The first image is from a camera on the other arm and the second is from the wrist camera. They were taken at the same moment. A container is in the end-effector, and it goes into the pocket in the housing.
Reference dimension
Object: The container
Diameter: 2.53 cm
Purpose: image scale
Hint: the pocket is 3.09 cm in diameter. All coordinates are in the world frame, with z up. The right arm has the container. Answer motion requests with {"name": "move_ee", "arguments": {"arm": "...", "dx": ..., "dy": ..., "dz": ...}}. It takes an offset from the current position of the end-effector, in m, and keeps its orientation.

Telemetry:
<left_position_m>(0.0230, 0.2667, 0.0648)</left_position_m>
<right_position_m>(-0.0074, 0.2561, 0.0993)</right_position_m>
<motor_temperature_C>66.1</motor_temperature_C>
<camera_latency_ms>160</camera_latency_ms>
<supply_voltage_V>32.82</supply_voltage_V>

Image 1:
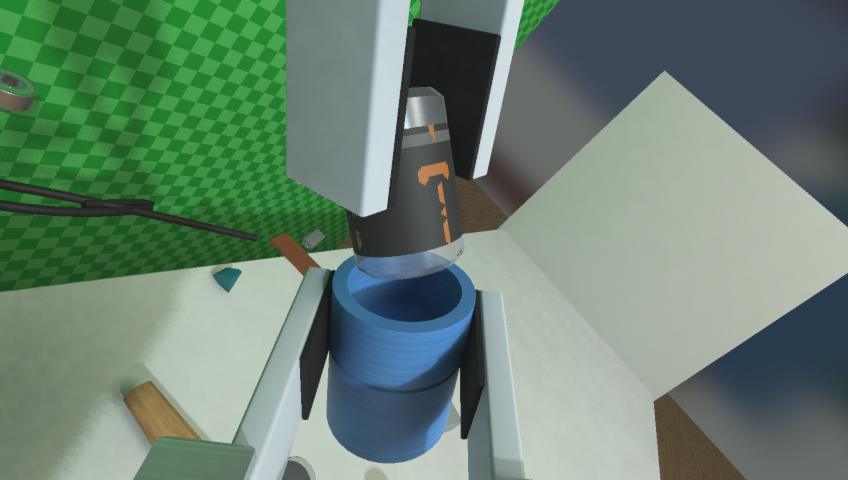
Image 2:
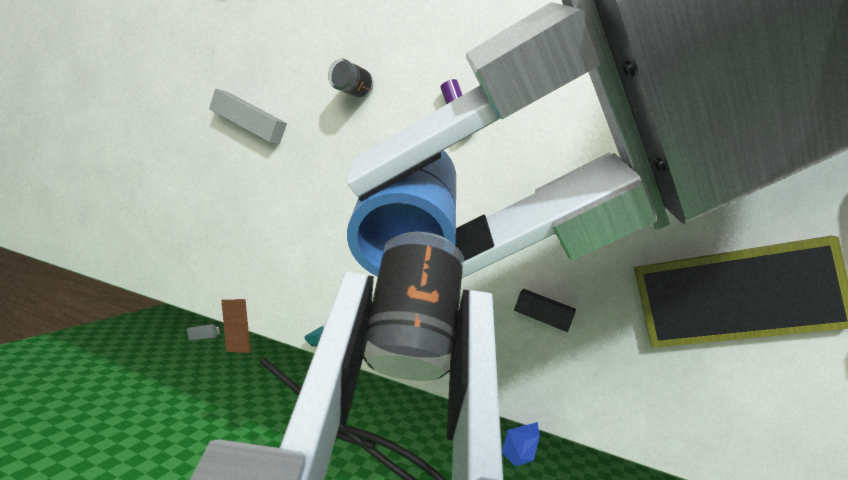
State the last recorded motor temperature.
66.1 C

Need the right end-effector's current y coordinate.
0.2561 m
